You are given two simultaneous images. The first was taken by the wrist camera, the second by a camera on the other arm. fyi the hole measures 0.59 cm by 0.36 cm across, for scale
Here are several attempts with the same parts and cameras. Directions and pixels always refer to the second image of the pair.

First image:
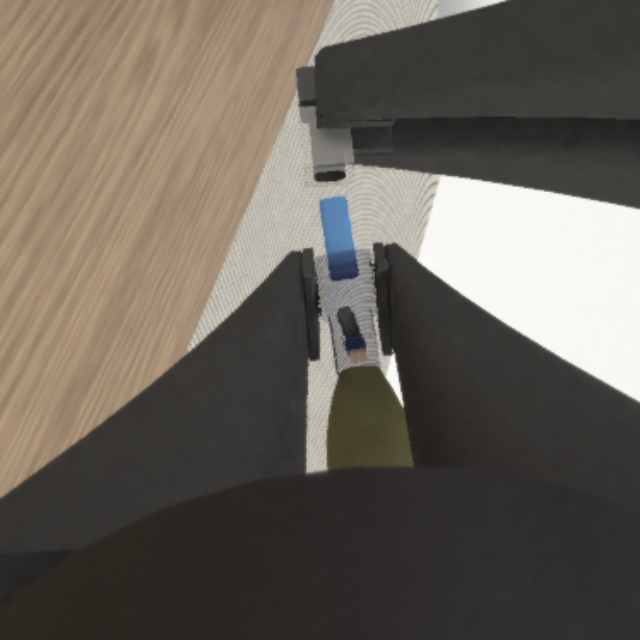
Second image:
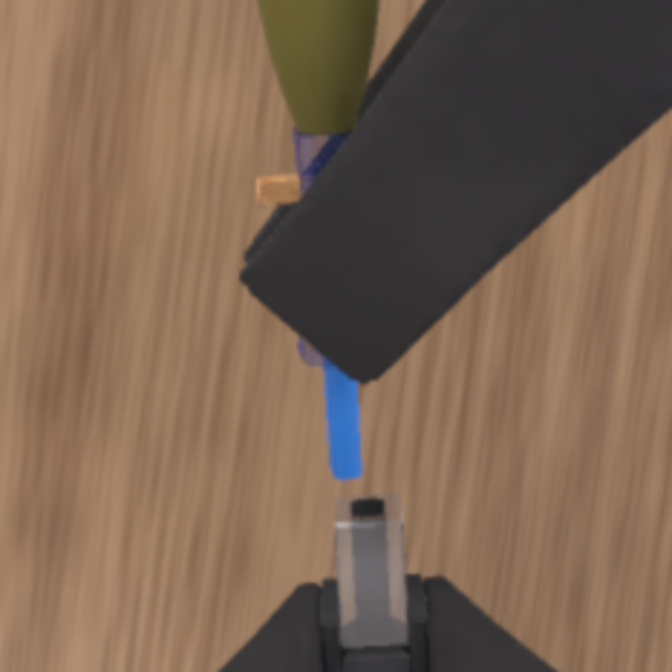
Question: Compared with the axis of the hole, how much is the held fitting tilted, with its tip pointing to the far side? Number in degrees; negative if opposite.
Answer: 3
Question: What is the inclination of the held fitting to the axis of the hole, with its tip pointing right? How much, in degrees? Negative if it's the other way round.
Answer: 0
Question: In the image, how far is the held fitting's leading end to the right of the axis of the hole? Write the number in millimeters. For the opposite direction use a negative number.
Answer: -2.0
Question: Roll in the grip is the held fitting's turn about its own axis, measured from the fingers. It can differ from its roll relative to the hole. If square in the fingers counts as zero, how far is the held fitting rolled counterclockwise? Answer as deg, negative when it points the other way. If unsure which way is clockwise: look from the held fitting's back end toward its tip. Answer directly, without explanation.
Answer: 6
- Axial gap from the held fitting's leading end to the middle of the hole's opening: 4.1 mm

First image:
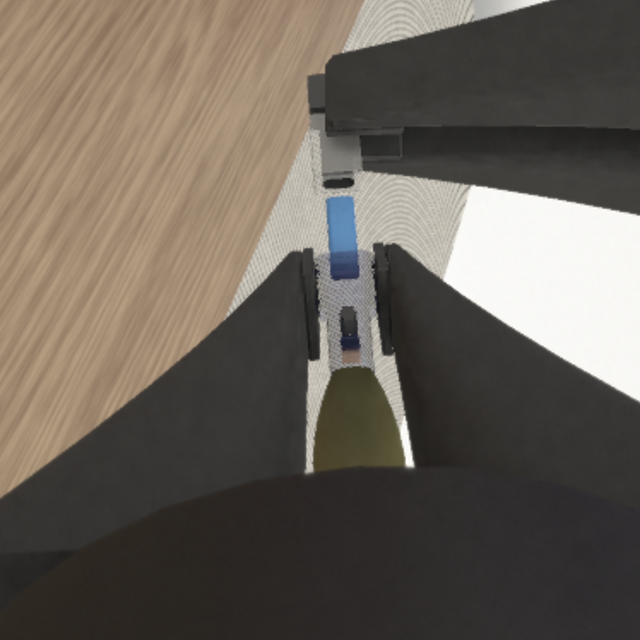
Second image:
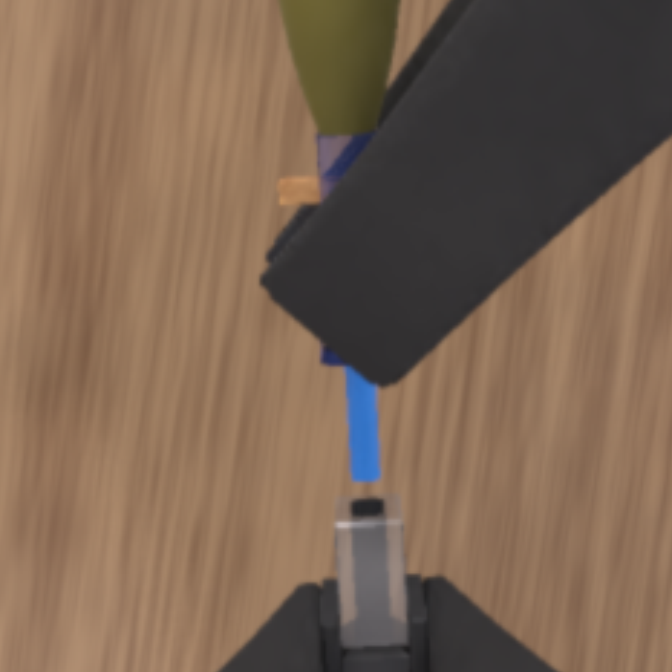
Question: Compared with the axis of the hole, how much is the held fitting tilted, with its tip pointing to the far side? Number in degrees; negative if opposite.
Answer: 0
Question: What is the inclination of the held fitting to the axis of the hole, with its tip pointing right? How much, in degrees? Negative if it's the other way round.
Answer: 0
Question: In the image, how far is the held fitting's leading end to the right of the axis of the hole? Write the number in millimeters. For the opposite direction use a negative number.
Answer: 0.0
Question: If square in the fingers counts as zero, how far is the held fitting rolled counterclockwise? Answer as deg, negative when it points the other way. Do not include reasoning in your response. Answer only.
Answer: 0
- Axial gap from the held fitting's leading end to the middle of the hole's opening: 3.5 mm

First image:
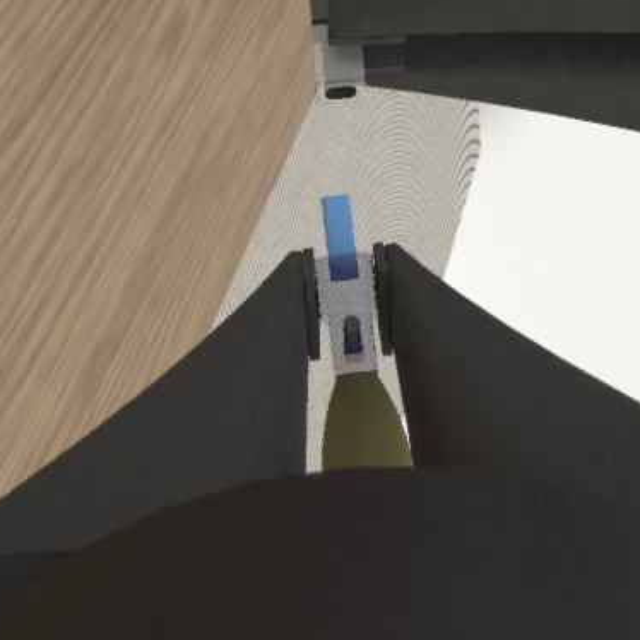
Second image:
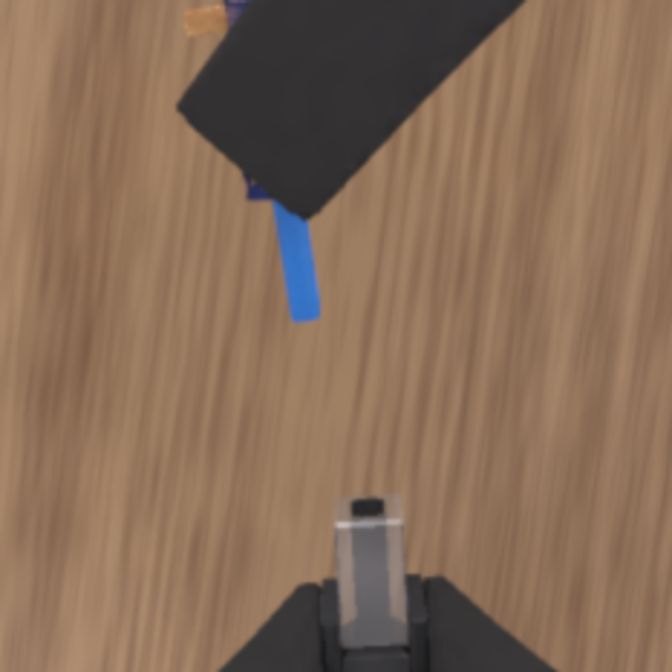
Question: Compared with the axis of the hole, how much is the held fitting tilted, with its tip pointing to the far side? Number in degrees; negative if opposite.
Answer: 2
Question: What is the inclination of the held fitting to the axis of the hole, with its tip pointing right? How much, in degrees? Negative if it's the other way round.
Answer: 5
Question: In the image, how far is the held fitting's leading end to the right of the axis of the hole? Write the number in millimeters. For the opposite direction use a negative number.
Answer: -5.0
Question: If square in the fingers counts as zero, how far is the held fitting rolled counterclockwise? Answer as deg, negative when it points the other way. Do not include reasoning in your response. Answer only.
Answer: 0
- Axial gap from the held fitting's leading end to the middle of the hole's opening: 19.6 mm

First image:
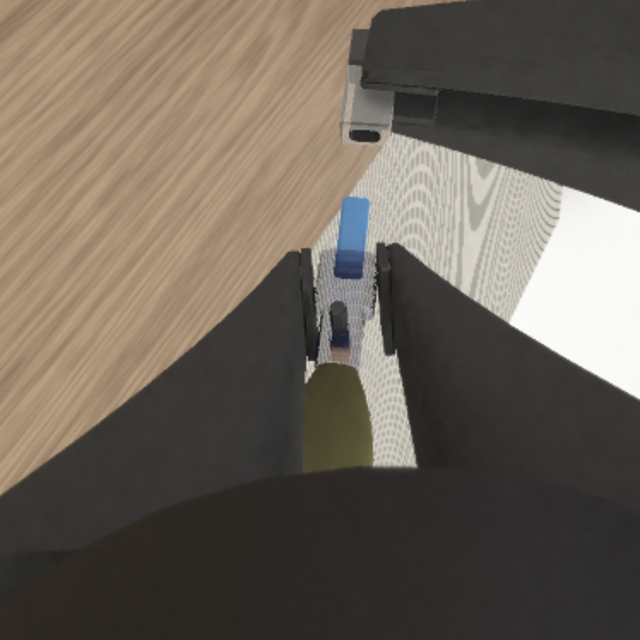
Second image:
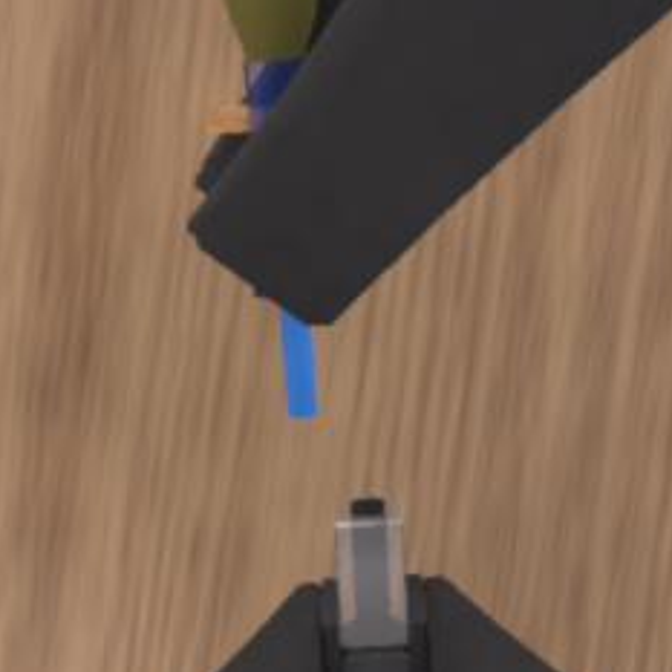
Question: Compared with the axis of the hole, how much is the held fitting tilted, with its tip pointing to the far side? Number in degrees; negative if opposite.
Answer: 0
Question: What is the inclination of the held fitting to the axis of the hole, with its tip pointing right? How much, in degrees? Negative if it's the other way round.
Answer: 0
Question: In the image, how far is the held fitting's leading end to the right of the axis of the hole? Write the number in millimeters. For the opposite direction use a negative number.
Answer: -6.0
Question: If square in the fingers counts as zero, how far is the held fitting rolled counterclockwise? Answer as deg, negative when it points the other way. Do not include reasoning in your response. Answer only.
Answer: 0
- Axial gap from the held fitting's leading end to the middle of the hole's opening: 10.4 mm

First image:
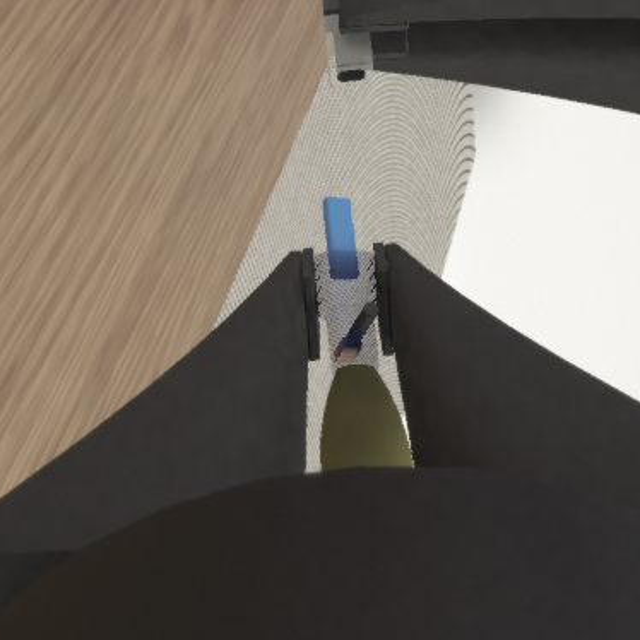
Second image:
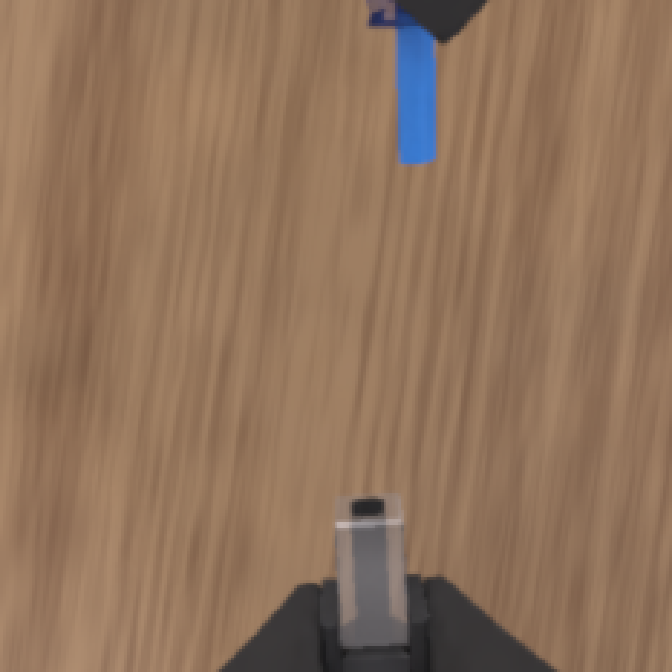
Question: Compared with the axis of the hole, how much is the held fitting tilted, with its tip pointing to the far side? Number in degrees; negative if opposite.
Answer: 2
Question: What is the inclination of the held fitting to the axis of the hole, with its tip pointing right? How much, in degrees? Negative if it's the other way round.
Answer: -1
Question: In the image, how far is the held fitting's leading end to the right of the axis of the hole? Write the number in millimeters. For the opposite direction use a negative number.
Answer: 6.6
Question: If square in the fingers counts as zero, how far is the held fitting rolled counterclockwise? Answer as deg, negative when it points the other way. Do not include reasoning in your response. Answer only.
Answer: -16
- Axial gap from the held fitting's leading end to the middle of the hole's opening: 33.4 mm
